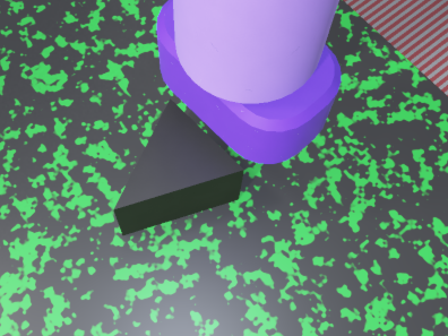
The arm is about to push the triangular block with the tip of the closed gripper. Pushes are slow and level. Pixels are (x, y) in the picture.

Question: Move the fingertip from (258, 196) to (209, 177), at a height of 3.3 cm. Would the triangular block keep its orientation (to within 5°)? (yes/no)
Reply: no
